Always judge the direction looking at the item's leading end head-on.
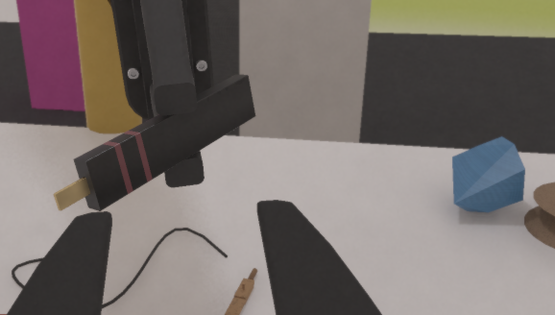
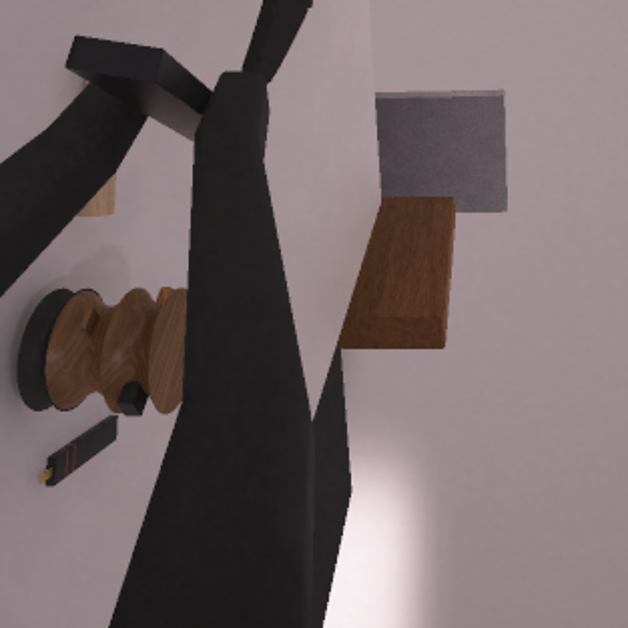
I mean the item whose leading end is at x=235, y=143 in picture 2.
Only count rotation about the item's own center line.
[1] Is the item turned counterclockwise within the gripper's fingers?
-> yes
